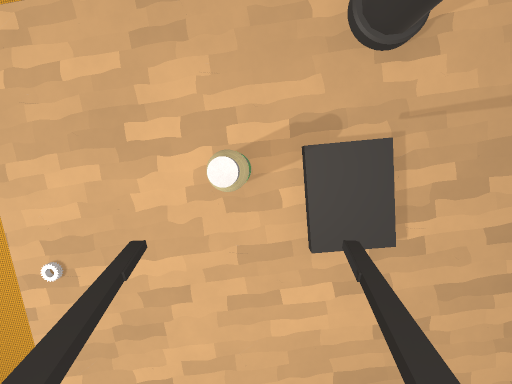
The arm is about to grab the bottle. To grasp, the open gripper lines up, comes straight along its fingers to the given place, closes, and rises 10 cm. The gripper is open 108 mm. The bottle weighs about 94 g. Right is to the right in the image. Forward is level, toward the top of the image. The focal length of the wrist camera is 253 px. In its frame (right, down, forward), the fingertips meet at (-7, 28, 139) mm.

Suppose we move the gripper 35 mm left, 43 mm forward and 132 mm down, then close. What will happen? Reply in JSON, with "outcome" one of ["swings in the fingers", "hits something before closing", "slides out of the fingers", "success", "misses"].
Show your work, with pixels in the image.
Open fingertips: (168, 164) and (270, 163)
Their height above the table: 66 mm
Way in: clear.
The fingers overlap it by 45 mm from their tips.
Width at the pads: 42 mm
Once gripped, the pads press on it about 10° from head-on.
Weight: about 94 g
Center of mass: (230, 170)
The pads can hold that.
Answer: {"outcome": "success"}
